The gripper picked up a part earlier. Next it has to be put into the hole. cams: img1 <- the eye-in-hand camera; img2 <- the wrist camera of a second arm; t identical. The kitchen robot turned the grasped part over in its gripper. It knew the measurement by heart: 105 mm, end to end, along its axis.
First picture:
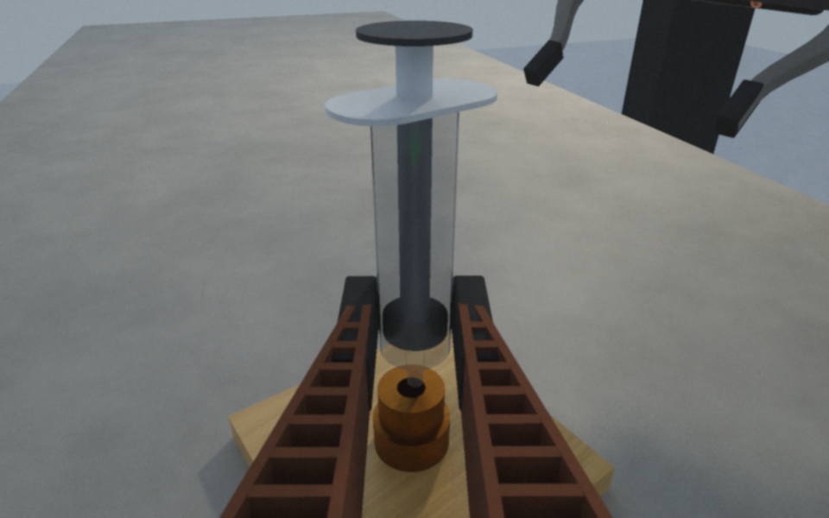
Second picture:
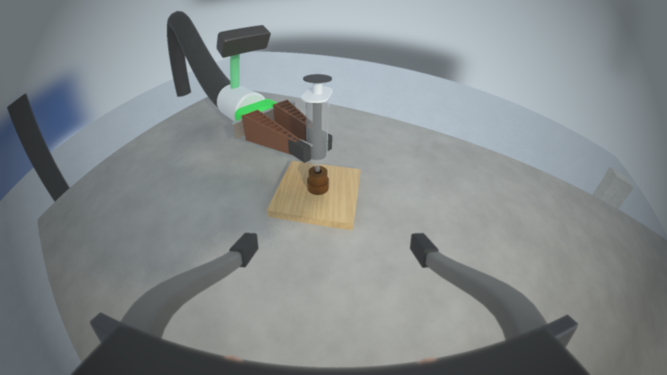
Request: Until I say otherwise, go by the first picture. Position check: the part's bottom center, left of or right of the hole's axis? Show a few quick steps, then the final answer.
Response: Bottom at (415, 381), hole at (411, 387)
Gap along the axis ≈ 2.2 mm
Pushed straight in, it lands at (415, 386)
Its miss has a component of 4.1 px right
Scale that way ≈ 3.11 px/mm
Offset = 4.1 / 3.11 = 1.3 mm
So: Right

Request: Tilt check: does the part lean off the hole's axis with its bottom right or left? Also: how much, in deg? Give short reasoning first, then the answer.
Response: Bottom at (415, 381)
50 mm back along its center line: (414, 245)
If it were straight, that would be at (414, 245)
The difference has a component of 0.1 px right
At about 3.65 px/mm, that's 0.1 / 3.65 = 0.0 mm
Its top leans asin(0.0 / 50) = 0° that way
So: 0 deg
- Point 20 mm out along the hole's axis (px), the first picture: (410, 338)
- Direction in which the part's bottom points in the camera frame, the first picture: [0.00, 0.86, 0.51]
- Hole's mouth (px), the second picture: (317, 171)
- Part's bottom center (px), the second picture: (317, 170)
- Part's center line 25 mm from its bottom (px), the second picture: (317, 151)
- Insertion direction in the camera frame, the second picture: [-0.04, 0.75, 0.66]
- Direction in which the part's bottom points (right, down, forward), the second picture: [-0.04, 0.75, 0.66]
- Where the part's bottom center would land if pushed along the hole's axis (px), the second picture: (317, 171)

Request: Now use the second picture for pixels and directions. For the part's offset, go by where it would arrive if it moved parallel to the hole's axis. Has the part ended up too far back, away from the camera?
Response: No

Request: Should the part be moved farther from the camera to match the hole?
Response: Yes
